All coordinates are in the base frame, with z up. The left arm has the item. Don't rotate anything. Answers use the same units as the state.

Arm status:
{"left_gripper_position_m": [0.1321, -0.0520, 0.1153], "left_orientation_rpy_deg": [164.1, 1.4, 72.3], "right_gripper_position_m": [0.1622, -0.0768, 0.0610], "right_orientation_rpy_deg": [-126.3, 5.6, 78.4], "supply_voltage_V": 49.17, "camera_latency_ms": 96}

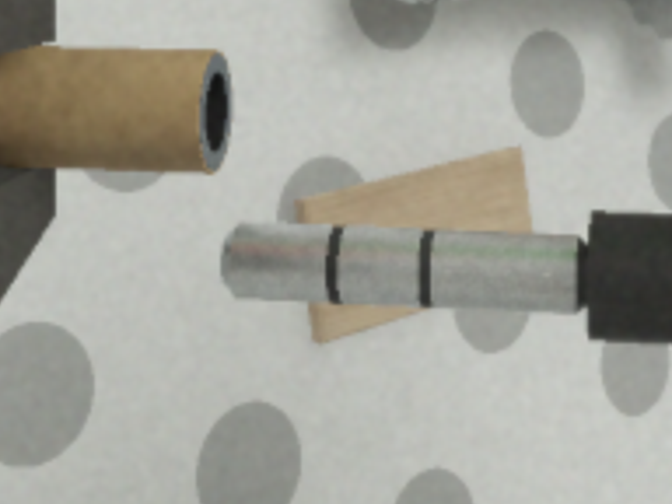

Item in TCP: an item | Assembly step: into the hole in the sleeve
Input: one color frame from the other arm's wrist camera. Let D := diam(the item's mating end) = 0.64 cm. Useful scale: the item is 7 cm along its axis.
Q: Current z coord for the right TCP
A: 0.0610

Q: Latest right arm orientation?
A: [-126.3, 5.6, 78.4]
